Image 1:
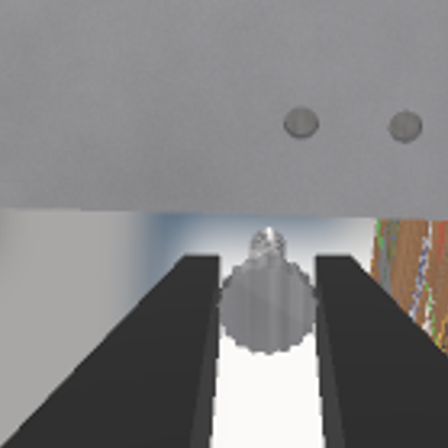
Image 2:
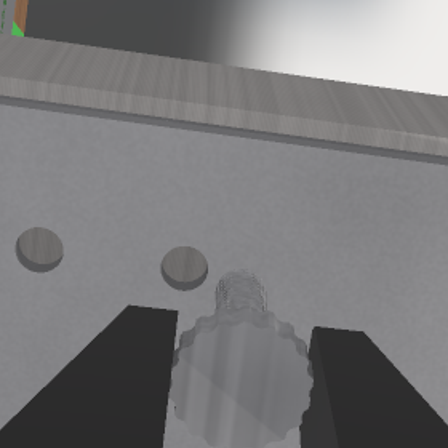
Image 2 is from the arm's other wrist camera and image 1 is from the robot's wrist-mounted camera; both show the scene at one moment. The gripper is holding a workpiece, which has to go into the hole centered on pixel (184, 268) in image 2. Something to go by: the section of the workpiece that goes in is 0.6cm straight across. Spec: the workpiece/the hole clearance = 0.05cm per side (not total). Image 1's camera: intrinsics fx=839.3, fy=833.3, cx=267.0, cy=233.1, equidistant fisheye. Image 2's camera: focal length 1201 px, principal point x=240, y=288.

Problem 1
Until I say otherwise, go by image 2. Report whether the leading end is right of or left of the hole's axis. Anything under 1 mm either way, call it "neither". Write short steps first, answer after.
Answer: Leading end at x=240, y=291, hole at x=184, y=268
Gap along the axis ≈ 34.2 mm
Pushed straight in, it lands at x=234, y=205
Its miss has a component of 50.3 px right
Scale that way ≈ 6.91 px/mm
Offset = 50.3 / 6.91 = 7.3 mm
=> Right

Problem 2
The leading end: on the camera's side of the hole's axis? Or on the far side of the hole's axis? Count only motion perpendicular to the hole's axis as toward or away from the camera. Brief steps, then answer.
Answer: Image 2: leading end at x=240, y=291, hole at x=184, y=268
Image 1: leading end at x=267, y=243, hole at x=301, y=123
Let g be the gap along the axis, d the offset away from image 2's camera, and s the offset to the right in image 2
s ≈ 7.3 mm
In image 2 it looks 2.3 mm out along the axis: 0.34 g + 0.94 d - 0.06 s = 2.3
In image 1 it looks 20.0 mm out along the axis: 0.3 g - 0.95 d + 0.06 s = 20.0
Solving: g = 34.7 mm, d = -9.6 mm
=> Camera's side
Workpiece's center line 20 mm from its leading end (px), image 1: x=267, y=298
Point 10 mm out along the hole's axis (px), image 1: x=302, y=139
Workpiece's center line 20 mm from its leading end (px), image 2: x=240, y=368
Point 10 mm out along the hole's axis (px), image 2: x=183, y=293
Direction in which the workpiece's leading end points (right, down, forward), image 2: [0.00, -0.39, 0.92]
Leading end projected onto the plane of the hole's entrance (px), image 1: x=271, y=171

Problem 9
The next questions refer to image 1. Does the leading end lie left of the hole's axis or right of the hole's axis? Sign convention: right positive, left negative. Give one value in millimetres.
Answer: -6.1

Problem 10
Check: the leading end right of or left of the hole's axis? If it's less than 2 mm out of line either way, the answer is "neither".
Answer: Left

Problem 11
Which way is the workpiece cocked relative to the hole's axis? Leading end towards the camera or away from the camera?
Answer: Away

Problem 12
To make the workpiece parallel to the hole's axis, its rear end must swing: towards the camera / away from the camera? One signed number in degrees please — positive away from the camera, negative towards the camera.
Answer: 2
